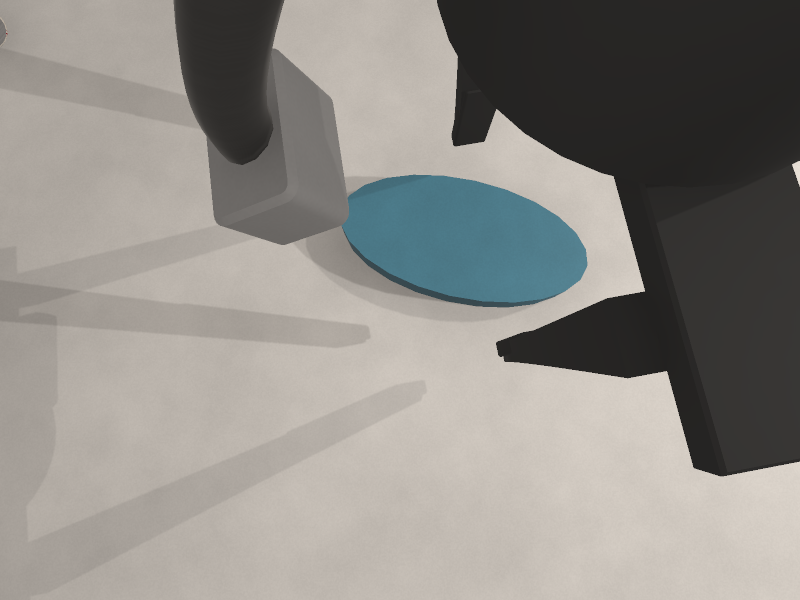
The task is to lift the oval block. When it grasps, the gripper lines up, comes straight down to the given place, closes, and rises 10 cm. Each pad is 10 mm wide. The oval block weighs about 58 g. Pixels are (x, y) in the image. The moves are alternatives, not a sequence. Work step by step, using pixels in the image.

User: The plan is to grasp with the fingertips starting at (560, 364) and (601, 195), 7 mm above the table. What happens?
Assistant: Way in: clear.
The fingers overlap it by 7 mm from their tips.
They meet a corner or a slope.
That's too steep for friction to hold.
Answer: It slips out as the fingers close.

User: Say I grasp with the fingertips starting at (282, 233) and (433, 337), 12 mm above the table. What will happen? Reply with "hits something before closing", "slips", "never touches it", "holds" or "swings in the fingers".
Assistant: Way in: clear.
Between the pads: nothing. They close 6 mm to the side of it.
Answer: never touches it

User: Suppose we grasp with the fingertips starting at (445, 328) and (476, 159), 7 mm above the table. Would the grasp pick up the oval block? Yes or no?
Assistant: Way in: clear.
The fingers overlap it by 7 mm from their tips.
Width at the pads: 52 mm
Once gripped, the pads press on it head-on.
Weight: about 58 g
Center of mass: (460, 241), 1 mm horizontally from the middle of where it's gripped
The pads can hold that.
Answer: Yes
